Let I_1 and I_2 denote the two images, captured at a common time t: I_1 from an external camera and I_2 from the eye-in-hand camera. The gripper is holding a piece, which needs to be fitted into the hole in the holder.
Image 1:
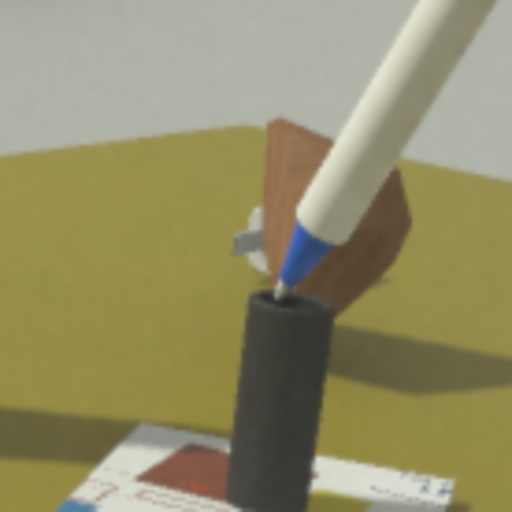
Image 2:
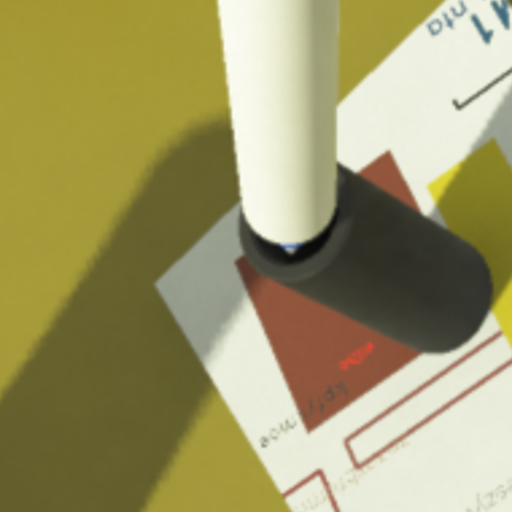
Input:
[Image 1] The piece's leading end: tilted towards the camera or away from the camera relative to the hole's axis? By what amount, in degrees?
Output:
Away, 21°
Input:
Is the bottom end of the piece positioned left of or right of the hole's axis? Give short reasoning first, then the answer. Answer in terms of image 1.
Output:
Leading end at [276, 299], hole at [292, 300]
Gap along the axis ≈ 0.4 mm
Pushed straight in, it lands at [275, 302]
Its miss has a component of 16.3 px left
Scale that way ≈ 5.64 px/mm
Offset = 16.3 / 5.64 = 2.9 mm
=> Left
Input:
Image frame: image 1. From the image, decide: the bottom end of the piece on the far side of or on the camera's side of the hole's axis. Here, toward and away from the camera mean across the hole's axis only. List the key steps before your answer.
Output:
Image 1: leading end at [276, 299], hole at [292, 300]
Image 2: leading end at [291, 247], hole at [293, 214]
Let g be the gap along the axis, d the offset away from image 1's camera, and s the offset to the right in image 1
s ≈ -2.9 mm
In image 1 it looks -0.3 mm out along the axis: 0.97 g + 0.22 d = -0.3
In image 2 it looks -1.6 mm out along the axis: 0.57 g + 0.8 d - 0.18 s = -1.6
Solving: g = 0.3 mm, d = -2.9 mm
=> Camera's side
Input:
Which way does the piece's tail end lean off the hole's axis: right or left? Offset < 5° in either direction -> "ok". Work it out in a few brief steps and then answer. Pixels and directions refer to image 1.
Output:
Leading end at [276, 299]
50 mm back along its center line: [415, 71]
If it were straight, that would be at [313, 5]
The difference has a component of 107.4 px right
At about 6.17 px/mm, that's 107.4 / 6.17 = 17.4 mm
Its tail end leans asin(17.4 / 50) = 20° that way, so its leading end points left
=> Right
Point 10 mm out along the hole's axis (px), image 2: [249, 189]
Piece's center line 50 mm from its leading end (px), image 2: [283, 85]
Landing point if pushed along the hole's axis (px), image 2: [293, 248]
